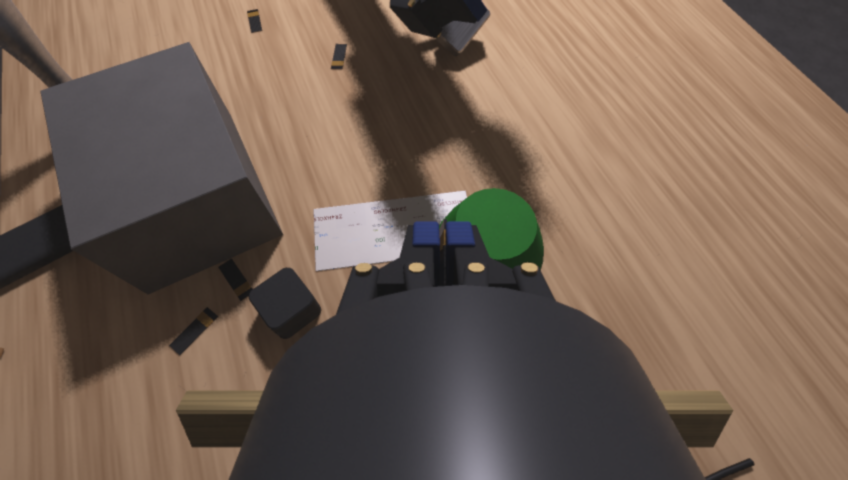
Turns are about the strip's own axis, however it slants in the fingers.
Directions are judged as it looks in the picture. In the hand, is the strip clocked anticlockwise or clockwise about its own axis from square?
clockwise
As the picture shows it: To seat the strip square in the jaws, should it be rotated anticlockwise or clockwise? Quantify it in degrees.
anticlockwise, 9°
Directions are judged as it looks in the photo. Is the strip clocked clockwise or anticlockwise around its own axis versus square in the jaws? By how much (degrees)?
clockwise, 9°
